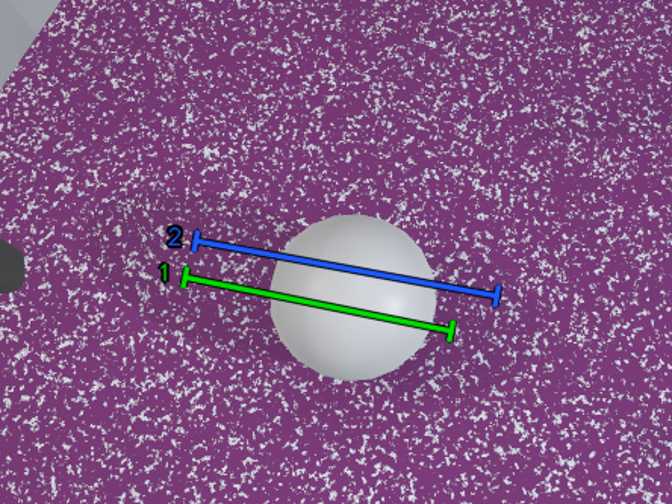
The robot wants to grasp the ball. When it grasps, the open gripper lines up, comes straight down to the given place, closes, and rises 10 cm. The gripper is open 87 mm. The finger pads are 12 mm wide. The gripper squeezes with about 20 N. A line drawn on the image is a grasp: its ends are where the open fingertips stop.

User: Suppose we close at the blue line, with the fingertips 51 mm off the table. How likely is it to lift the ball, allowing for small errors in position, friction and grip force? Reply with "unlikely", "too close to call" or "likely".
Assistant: unlikely
